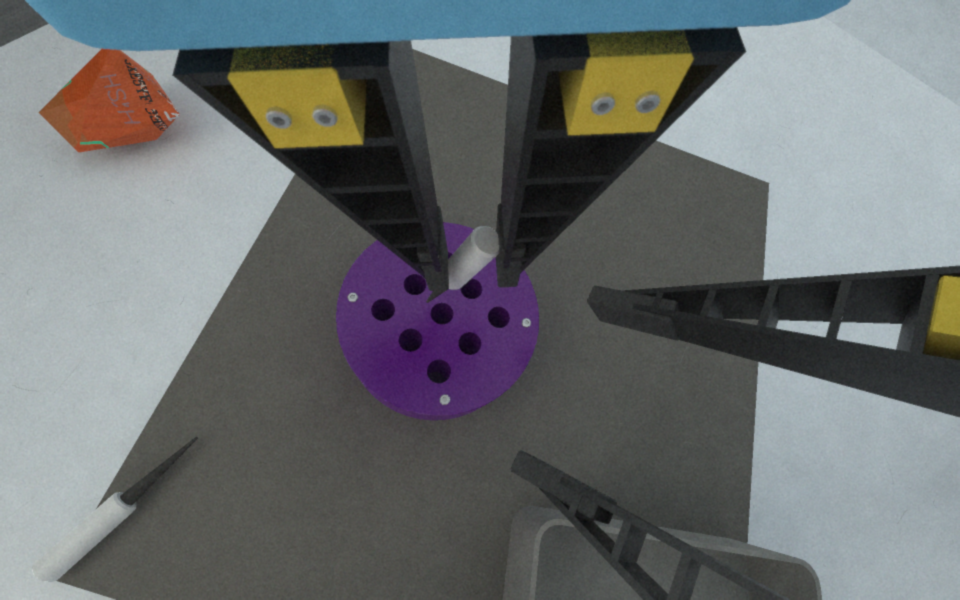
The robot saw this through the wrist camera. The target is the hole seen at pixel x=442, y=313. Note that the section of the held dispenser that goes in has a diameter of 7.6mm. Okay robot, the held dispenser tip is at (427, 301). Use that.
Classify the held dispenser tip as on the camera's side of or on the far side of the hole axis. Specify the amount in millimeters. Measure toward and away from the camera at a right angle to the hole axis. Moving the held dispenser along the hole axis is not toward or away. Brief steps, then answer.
Tip at (427, 301), hole at (442, 313)
Gap along the axis ≈ 5.2 mm
Pushed straight in, it lands at (427, 304)
Its miss has a component of 6.2 px away from the camera
Scale that way ≈ 1.73 px/mm
Offset = 6.2 / 1.73 = 3.6 mm
=> far side, 3.6 mm
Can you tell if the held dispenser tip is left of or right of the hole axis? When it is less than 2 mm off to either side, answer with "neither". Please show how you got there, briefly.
Tip at (427, 301), hole at (442, 313)
Gap along the axis ≈ 5.2 mm
Pushed straight in, it lands at (427, 304)
Its miss has a component of 16.2 px left
Scale that way ≈ 1.83 px/mm
Offset = 16.2 / 1.83 = 8.9 mm
=> left
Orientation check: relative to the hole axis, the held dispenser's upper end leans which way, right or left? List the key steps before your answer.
Tip at (427, 301)
50 mm back along its center line: (459, 268)
If it were straight, that would be at (431, 263)
The difference has a component of 28.4 px right
At about 2.33 px/mm, that's 28.4 / 2.33 = 12.2 mm
Its upper end leans asin(12.2 / 50) = 14° that way, so its tip points left
=> right
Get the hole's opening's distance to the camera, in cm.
23.0 cm
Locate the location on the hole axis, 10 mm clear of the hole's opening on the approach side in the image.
(443, 307)
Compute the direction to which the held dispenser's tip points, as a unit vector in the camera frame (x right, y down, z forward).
[-0.39, 0.29, 0.87]
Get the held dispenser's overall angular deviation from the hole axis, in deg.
14°
